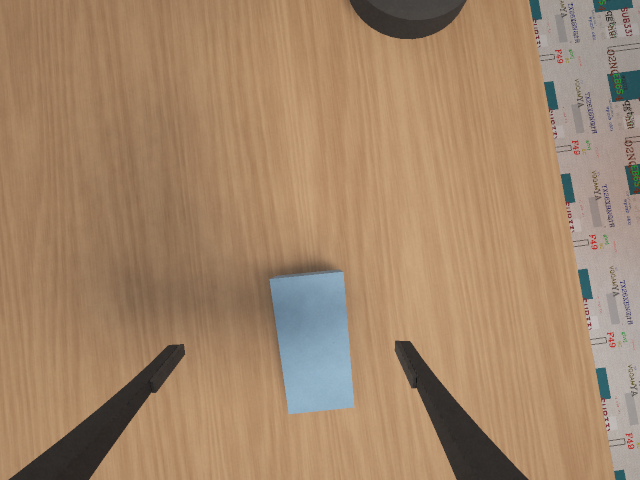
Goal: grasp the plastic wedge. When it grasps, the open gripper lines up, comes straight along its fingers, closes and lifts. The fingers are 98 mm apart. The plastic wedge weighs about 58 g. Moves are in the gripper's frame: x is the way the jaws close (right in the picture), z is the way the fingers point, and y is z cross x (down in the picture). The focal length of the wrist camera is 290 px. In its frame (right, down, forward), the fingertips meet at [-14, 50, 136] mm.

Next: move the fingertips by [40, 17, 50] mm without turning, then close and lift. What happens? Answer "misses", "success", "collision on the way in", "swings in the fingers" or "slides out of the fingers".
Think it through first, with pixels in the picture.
Open fingertips: [284, 327] and [434, 324]
Their height above the table: 8 mm
Way in: a finger hits the plastic wedge at [277, 333].
Answer: collision on the way in

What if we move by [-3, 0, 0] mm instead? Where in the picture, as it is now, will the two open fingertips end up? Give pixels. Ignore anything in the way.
[179, 348] and [389, 345]

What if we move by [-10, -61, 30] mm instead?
[178, 211] and [364, 208]
